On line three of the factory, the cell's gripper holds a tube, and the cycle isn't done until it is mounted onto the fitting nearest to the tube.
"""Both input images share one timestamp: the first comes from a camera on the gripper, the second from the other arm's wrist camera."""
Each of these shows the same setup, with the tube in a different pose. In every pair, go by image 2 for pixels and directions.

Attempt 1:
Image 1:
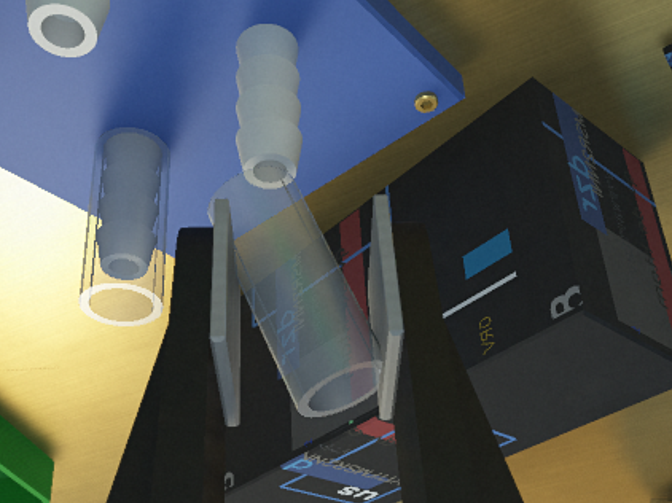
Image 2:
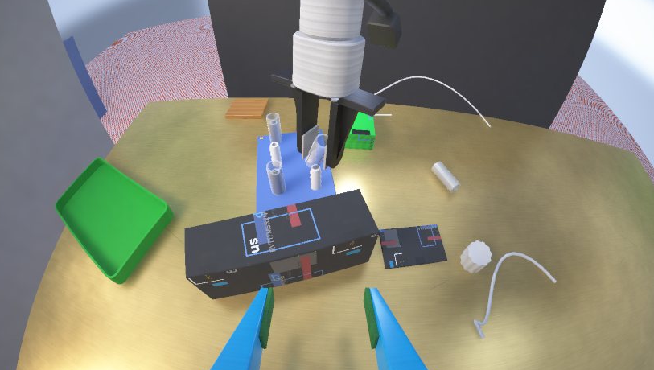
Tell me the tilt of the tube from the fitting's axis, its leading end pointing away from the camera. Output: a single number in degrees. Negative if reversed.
14

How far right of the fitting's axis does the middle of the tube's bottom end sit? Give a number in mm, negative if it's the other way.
-2.4

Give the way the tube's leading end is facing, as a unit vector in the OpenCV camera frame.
[-0.27, 0.43, 0.86]

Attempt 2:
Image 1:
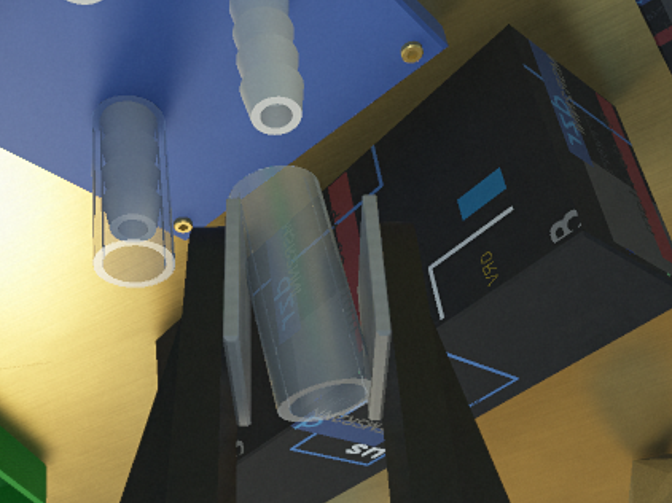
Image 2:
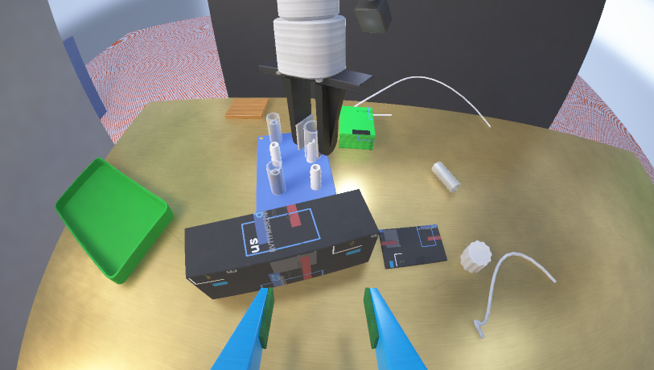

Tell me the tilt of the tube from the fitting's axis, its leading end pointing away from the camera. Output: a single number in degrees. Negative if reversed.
8

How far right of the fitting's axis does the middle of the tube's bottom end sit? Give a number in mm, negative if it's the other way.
-2.1

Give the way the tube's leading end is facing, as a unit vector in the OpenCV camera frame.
[-0.02, 0.53, 0.85]

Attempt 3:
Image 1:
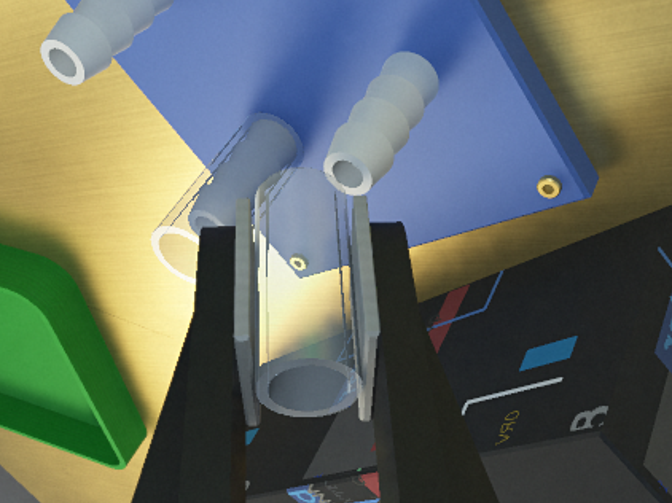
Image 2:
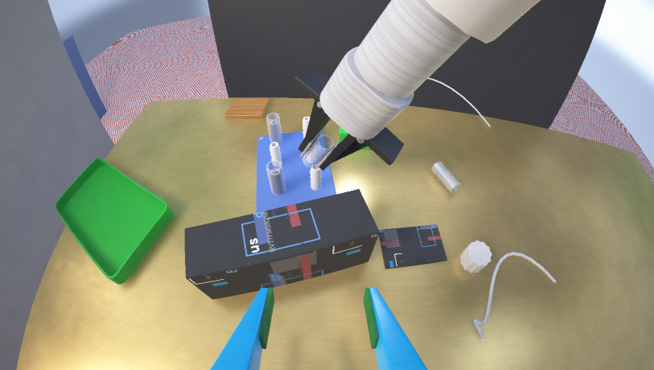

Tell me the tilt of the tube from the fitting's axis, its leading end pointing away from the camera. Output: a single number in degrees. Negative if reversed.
17

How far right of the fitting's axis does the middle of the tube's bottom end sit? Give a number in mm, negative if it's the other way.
-4.9

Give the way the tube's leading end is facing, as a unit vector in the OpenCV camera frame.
[-0.37, 0.37, 0.85]

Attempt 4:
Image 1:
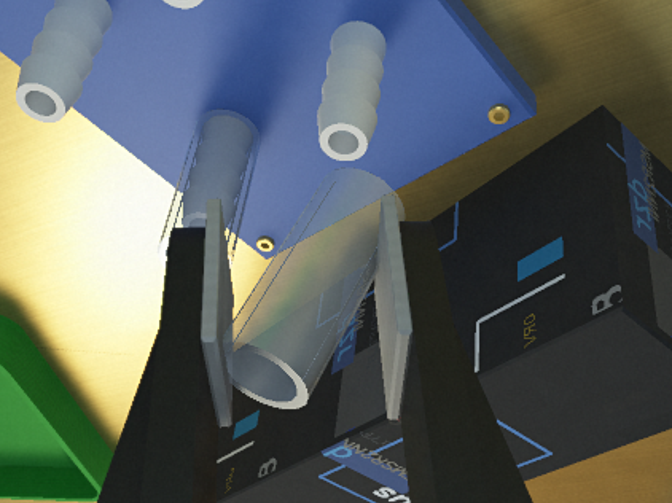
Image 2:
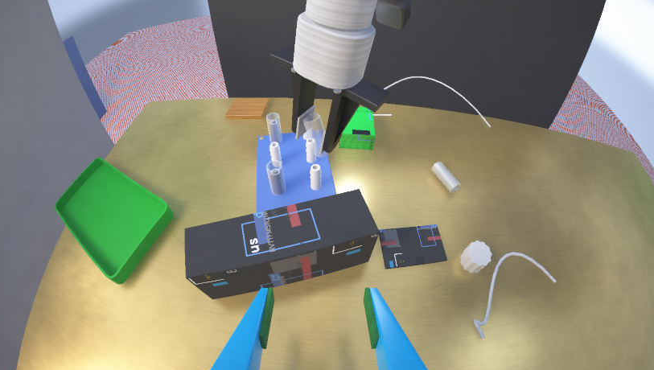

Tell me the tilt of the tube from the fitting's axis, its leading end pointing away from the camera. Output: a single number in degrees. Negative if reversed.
-9

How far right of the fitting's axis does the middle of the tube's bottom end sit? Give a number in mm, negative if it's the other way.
6.7

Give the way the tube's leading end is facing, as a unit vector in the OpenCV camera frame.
[0.27, 0.73, 0.62]
